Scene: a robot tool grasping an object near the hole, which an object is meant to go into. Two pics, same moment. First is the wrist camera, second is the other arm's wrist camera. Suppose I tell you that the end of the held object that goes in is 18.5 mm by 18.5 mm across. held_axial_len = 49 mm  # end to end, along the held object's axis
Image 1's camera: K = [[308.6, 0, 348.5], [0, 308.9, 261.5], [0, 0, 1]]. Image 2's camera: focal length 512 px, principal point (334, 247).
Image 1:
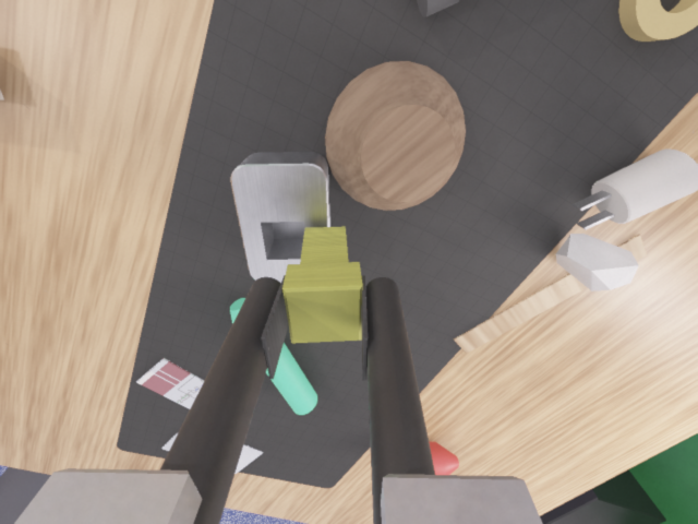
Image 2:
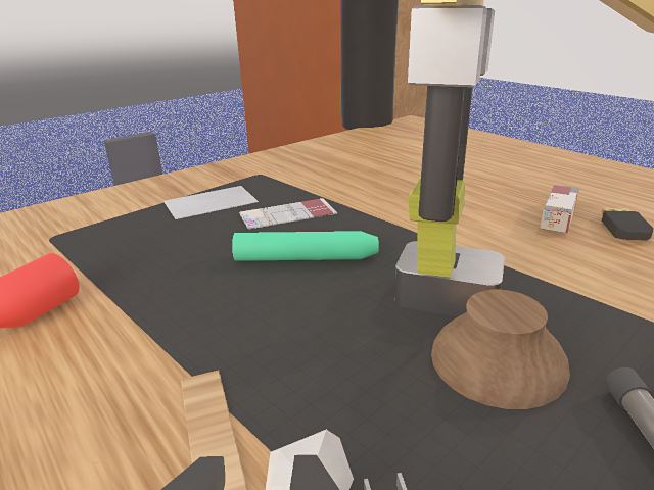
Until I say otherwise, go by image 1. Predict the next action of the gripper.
Tilt the object's tail end 3 deg towards the camera, pivoting on its tip. Move the object 19.7 mm left and 4.6 mm away from the camera. Then slide it straight in.
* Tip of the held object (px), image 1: (326, 244)
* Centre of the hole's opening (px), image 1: (284, 241)
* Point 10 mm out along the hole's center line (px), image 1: (281, 251)
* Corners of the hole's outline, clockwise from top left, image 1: (260, 222), (304, 221), (307, 259), (266, 260)
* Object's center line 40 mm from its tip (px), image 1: (325, 300)
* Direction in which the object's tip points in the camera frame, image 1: [-0.05, -0.56, 0.83]
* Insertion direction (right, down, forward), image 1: [-0.05, -0.51, 0.86]
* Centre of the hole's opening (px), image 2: (441, 258)
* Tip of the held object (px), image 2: (436, 267)
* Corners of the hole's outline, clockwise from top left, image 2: (427, 249), (460, 253), (456, 269), (421, 264)
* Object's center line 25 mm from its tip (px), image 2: (437, 228)
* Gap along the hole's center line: 4.9 mm
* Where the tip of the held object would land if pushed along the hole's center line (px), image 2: (436, 274)
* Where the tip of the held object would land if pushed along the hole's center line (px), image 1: (326, 239)

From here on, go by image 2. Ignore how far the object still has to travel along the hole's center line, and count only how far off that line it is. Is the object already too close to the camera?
Yes

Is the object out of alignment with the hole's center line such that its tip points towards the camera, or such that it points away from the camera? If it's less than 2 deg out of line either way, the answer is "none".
none
